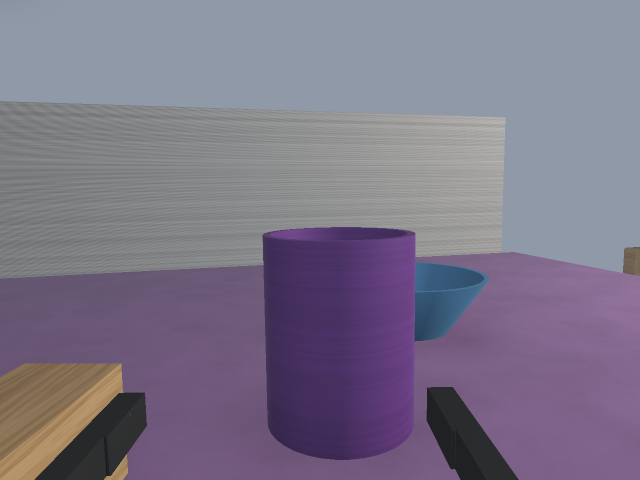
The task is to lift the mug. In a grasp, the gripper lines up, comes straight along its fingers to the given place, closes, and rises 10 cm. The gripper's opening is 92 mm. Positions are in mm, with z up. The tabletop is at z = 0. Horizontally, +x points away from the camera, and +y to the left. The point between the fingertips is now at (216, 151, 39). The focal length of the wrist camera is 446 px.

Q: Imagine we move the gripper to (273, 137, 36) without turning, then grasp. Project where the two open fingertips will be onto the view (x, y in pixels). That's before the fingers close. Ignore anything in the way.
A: (226, 354) and (427, 351)

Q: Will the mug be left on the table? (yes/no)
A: no
